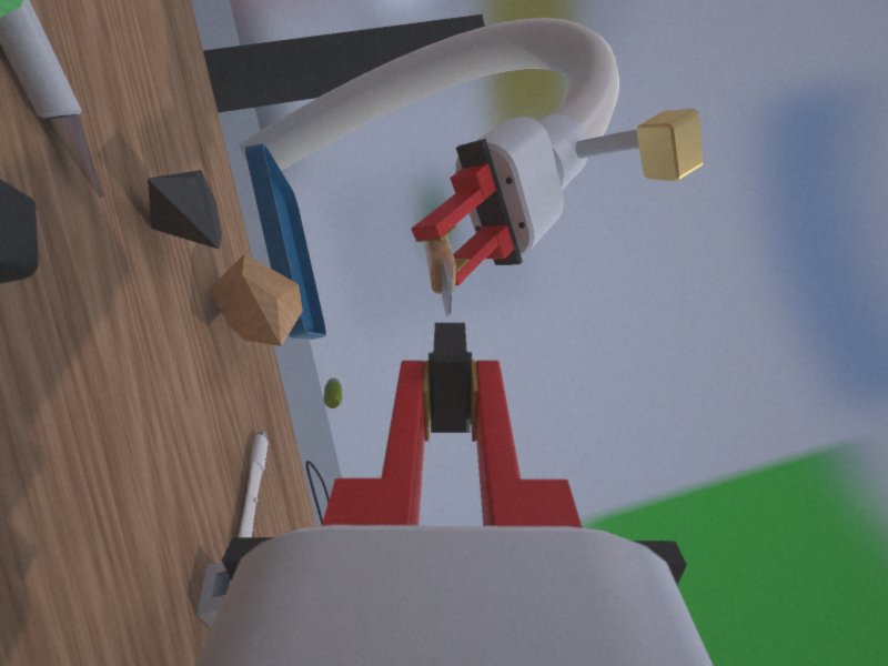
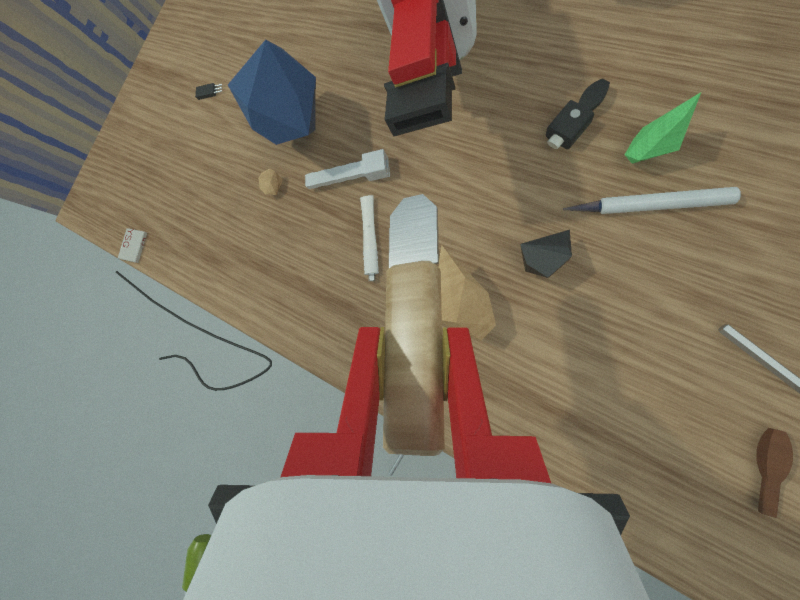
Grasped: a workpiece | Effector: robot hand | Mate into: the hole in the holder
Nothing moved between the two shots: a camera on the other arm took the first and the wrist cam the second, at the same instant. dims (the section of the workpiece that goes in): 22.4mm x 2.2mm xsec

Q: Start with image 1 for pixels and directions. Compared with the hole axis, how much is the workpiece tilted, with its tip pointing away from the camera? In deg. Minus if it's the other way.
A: 0.4
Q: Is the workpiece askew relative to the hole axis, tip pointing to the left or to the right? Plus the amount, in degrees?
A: right, 6.0°
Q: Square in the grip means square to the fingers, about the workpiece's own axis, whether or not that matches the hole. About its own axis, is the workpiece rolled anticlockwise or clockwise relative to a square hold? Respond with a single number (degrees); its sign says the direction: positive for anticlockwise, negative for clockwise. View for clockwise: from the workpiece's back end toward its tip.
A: 21.9
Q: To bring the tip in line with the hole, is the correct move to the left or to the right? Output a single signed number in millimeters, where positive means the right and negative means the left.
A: 0
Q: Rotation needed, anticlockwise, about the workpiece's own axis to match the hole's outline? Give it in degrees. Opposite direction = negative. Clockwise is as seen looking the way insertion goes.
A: -1.9
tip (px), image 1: (450, 305)
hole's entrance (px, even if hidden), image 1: (450, 356)
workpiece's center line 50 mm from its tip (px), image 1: (441, 267)
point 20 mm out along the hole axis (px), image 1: (450, 331)
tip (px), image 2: (413, 196)
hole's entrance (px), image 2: (418, 120)
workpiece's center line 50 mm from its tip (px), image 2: (413, 301)
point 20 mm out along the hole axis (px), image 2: (416, 150)
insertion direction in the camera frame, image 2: [0.06, -0.92, 0.39]
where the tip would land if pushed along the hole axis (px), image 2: (417, 120)
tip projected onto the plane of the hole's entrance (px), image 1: (450, 357)
